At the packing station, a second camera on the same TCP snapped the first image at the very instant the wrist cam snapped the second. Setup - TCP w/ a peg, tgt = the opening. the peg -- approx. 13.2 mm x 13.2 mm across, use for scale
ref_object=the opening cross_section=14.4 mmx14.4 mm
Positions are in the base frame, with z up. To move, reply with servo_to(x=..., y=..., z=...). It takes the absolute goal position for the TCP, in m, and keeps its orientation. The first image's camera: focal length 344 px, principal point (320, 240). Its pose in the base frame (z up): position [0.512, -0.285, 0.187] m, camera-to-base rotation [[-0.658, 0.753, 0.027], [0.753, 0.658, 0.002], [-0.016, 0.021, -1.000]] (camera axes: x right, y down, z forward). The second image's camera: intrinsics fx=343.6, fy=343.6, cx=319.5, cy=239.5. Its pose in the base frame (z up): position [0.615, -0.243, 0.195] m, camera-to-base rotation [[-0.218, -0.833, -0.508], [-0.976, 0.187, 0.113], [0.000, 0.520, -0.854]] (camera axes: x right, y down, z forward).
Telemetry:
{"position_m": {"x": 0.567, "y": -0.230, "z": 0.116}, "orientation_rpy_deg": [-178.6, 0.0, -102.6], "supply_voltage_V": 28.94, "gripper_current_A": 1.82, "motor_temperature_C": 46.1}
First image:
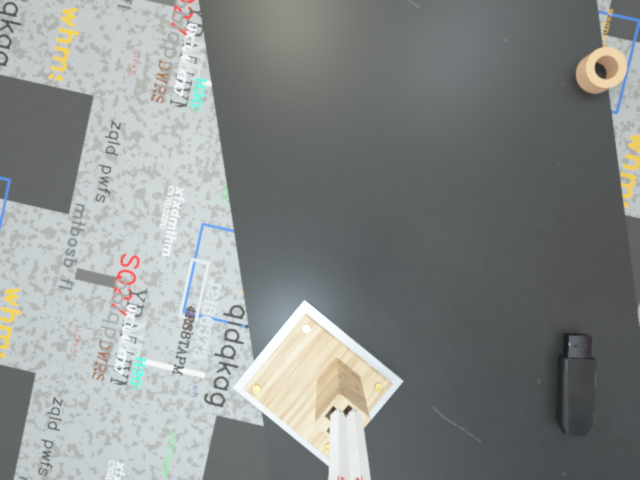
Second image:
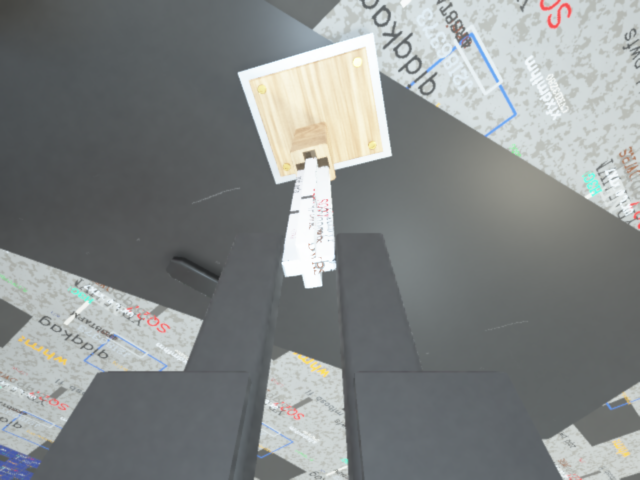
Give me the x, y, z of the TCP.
{"x": 0.567, "y": -0.230, "z": 0.116}
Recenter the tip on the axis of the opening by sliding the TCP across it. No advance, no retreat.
servo_to(x=0.569, y=-0.230, z=0.116)
